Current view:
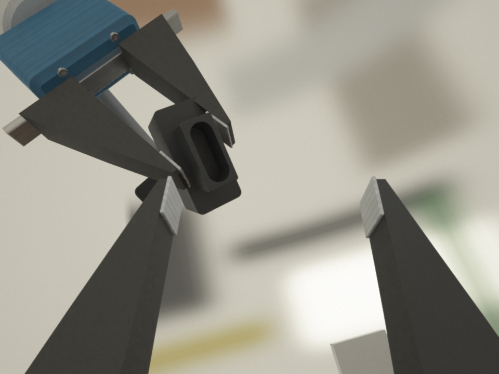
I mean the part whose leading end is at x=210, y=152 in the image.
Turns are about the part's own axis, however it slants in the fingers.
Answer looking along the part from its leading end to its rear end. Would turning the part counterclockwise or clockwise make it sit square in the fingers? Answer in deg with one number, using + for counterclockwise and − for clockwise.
18
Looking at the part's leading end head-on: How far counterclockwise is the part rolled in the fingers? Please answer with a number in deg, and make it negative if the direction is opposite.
-18
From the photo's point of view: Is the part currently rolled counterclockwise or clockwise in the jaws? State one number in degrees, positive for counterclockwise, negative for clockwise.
-18
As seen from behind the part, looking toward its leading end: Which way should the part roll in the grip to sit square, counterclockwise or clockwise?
clockwise
